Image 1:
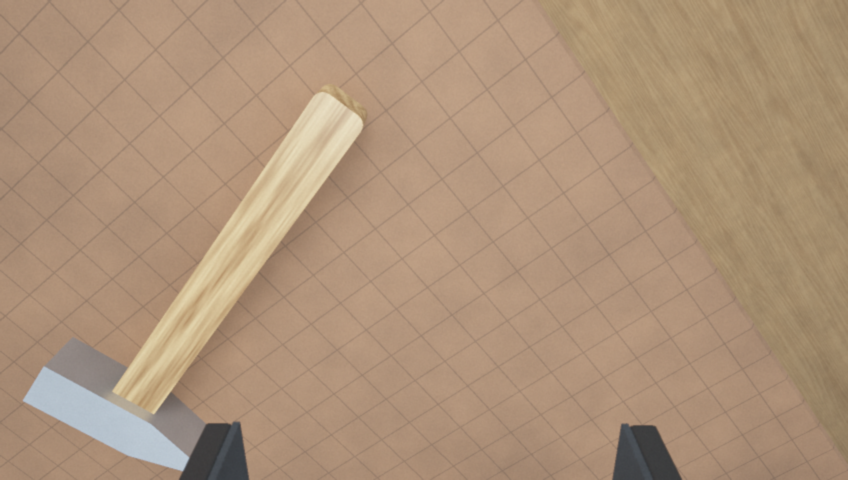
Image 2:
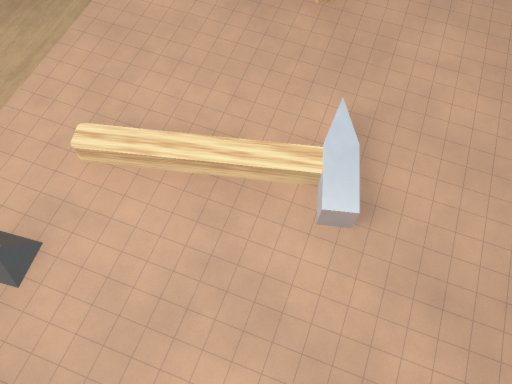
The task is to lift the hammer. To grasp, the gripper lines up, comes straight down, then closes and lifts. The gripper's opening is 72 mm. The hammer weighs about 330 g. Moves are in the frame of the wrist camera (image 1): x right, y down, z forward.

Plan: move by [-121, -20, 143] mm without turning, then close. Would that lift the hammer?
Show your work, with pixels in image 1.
Open fingertips: [63, 295] and [229, 295]
Their height above the table: 8 mm
Way in: a finger hits the hammer at [223, 284].
Answer: No
